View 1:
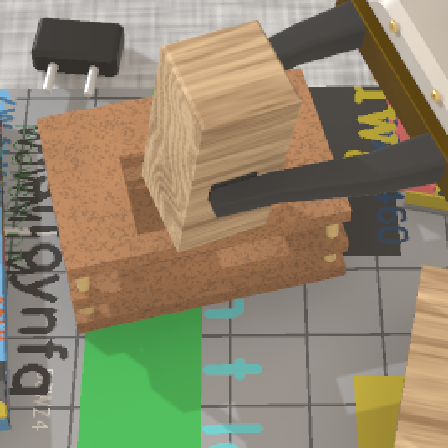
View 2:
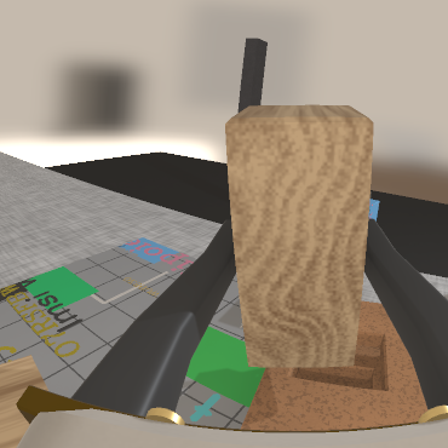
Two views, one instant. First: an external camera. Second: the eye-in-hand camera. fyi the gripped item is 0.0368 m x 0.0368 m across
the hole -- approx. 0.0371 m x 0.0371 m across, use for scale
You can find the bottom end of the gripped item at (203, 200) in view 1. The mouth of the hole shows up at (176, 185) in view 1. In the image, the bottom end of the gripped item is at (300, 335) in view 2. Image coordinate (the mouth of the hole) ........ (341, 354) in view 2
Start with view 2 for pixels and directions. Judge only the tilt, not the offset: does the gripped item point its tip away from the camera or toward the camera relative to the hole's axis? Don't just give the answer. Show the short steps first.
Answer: Tip at (300, 335)
50 mm back along its center line: (299, 220)
If it were straight, that would be at (316, 215)
The difference has a component of 5.7 px toward the camera
At about 0.96 px/mm, that's 5.7 / 0.96 = 5.9 mm
Its upper end leans asin(5.9 / 50) = 7° that way, so its tip points away from the camera
Final answer: Away
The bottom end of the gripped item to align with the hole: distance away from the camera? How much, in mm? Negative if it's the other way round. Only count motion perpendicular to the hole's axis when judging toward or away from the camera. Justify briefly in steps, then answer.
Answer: View 2: tip at (300, 335), hole at (341, 354)
View 1: tip at (203, 200), hole at (176, 185)
Let g be the gap along the axis, d the offset away from view 2's camera, and s the offset to the right in view 2
s ≈ -17.7 mm
In view 2 it looks 3.9 mm out along the axis: 0.78 g + 0.63 d + 0.05 s = 3.9
In view 1 it looks 9.9 mm across the axis (right is positive): -0.99 d - 0.17 s = 9.9
Solving: g = 11.8 mm, d = -7.0 mm
Final answer: 7.0
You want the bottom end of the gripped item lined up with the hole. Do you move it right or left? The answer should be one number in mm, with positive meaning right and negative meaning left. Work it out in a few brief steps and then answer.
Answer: Tip at (300, 335), hole at (341, 354)
Gap along the axis ≈ 11.7 mm
Pushed straight in, it lands at (297, 357)
Its miss has a component of 42.7 px left
Scale that way ≈ 2.41 px/mm
Offset = 42.7 / 2.41 = 17.7 mm
Final answer: 17.7
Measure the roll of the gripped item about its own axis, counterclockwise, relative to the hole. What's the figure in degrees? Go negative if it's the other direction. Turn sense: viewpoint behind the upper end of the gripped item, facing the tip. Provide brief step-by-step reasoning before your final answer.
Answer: Across its tip, its midline runs from (257, 335) to (344, 334)
Matched to the hole, that would run from (258, 330) to (344, 339)
So it's rolled about 10° counterclockwise
Final answer: 10
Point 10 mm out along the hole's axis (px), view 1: (175, 170)
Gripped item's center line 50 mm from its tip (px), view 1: (218, 128)
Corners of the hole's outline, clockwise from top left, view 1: (122, 158), (211, 140), (232, 213), (139, 233)
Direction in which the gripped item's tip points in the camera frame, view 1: [-0.15, 0.59, 0.79]
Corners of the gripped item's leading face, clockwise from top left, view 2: (260, 308), (340, 308), (349, 365), (252, 366)
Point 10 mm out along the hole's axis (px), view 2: (345, 336)
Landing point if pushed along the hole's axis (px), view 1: (203, 217)
